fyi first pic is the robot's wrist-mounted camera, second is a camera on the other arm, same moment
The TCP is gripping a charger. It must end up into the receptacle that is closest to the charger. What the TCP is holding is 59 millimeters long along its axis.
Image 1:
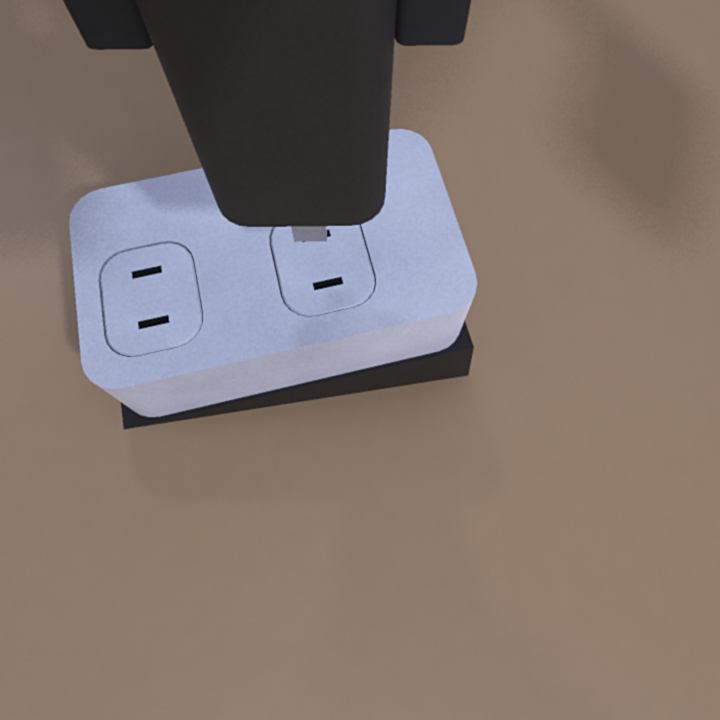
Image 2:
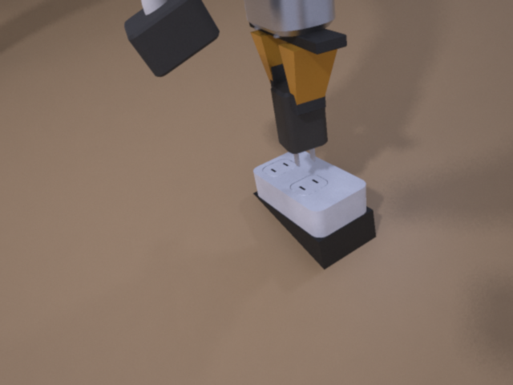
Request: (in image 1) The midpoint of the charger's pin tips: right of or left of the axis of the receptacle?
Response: left
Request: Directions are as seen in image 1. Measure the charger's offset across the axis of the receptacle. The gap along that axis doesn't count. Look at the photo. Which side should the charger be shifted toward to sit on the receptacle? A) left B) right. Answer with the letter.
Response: B
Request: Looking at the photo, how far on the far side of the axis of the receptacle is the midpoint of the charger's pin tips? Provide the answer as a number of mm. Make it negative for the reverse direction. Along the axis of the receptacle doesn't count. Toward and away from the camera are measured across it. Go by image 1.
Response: -0.2
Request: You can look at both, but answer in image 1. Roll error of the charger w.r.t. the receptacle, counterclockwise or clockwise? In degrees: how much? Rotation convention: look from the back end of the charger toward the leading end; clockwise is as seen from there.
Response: clockwise, 13.2°
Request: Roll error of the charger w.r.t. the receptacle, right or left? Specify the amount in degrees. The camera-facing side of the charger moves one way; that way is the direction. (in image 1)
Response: left, 13.2°
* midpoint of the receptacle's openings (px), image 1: (321, 259)
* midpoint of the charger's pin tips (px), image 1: (311, 211)
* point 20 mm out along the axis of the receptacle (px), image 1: (314, 207)
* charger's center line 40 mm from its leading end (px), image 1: (285, 34)
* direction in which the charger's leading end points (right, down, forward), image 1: [0.01, 0.34, 0.94]
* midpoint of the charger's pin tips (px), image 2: (305, 162)
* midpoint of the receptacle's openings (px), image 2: (308, 184)
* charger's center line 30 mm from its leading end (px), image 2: (301, 125)
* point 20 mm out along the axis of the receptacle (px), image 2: (306, 162)
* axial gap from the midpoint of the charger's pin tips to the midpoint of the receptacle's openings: 19.4 mm
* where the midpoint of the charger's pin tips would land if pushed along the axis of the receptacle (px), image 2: (308, 184)
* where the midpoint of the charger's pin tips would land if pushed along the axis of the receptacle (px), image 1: (318, 260)
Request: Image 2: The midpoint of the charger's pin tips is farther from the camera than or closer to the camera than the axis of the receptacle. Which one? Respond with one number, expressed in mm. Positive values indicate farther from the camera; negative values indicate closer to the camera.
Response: 0.6
